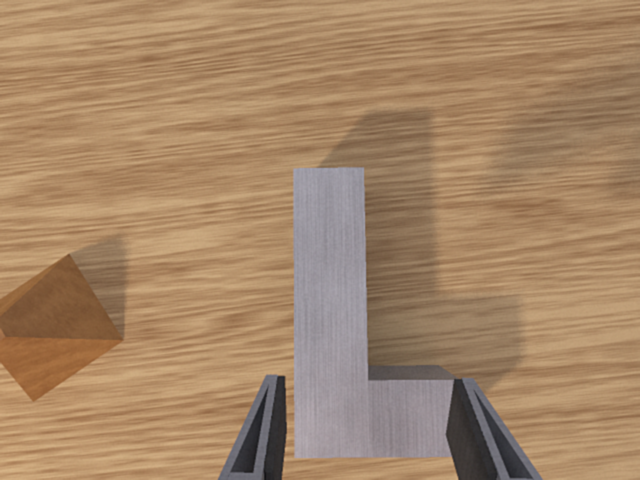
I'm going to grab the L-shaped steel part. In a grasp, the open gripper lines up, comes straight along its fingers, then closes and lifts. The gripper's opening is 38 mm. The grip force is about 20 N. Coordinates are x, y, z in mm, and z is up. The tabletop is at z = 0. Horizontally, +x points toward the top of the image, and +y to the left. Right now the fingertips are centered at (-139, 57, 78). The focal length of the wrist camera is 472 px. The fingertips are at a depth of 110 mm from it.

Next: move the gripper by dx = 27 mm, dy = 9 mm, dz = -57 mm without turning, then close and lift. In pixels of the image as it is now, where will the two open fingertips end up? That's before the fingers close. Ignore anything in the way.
(276, 289) and (381, 290)

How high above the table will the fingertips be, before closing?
21 mm

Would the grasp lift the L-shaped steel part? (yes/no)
yes

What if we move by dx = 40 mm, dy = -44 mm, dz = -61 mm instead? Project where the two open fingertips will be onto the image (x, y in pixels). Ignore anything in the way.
(418, 253) and (522, 255)

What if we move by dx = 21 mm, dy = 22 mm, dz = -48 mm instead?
(233, 306) and (345, 307)

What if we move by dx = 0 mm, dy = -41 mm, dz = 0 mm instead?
(462, 404) and (626, 407)

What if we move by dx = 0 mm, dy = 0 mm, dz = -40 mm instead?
(296, 373) and (416, 376)
